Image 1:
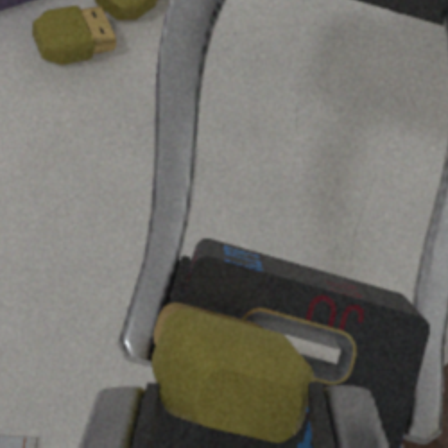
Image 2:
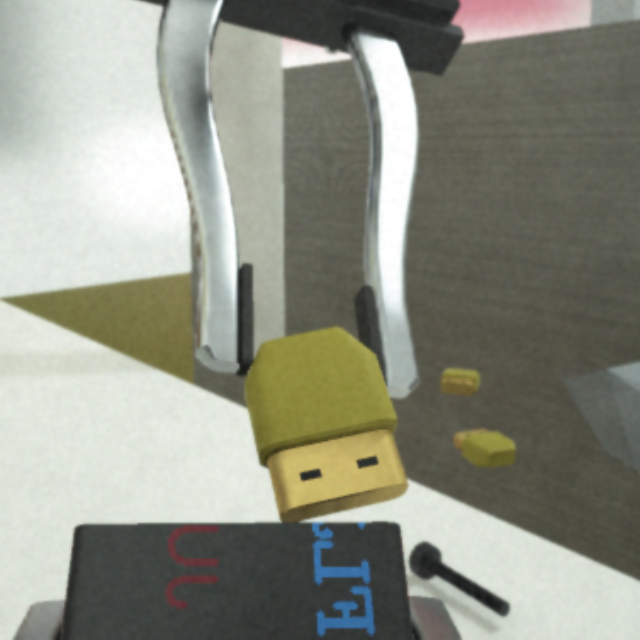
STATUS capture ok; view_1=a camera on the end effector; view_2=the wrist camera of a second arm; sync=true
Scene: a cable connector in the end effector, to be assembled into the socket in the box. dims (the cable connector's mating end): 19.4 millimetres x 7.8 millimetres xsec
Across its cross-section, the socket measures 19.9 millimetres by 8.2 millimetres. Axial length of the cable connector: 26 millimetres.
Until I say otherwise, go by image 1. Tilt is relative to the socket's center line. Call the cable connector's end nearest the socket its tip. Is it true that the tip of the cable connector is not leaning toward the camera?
No
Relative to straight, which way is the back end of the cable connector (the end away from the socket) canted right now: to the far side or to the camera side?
Far side
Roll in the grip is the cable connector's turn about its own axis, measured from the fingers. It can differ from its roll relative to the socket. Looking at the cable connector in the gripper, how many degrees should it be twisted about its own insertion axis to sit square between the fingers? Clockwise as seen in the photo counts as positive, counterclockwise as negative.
-18°
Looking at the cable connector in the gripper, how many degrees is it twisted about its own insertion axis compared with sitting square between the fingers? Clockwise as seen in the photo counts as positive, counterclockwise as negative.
18°
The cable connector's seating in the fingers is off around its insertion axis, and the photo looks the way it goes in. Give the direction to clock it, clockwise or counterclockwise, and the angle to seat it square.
counterclockwise, 18°
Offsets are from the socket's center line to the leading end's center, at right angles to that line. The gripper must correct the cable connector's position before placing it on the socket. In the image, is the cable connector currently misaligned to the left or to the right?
To the left
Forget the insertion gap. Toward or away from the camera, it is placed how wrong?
Too much toward the camera
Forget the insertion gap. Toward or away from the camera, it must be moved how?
Away from the camera
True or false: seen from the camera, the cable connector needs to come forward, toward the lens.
False
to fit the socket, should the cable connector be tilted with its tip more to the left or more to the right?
right
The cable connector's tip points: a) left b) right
a
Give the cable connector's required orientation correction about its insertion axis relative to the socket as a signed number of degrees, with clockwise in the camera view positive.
-2°
